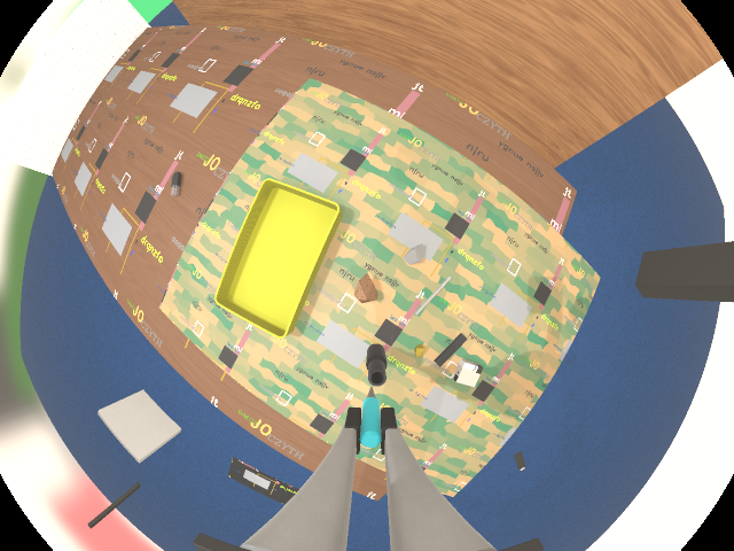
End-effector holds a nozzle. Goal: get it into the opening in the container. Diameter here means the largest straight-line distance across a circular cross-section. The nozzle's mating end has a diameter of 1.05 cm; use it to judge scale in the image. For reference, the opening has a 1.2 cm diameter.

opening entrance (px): [377, 378]
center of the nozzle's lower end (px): [371, 387]
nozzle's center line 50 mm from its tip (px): [371, 415]
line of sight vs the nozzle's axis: 24 degrees
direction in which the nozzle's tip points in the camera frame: [0.02, 0.02, 1.00]
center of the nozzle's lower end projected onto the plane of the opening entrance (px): [371, 384]

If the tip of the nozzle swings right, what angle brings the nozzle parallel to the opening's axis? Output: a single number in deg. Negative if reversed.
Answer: 0

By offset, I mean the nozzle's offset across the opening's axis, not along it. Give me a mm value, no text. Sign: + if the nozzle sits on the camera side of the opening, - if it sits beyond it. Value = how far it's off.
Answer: -5.9

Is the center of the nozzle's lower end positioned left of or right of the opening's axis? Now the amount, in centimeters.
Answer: left, 0.52 cm
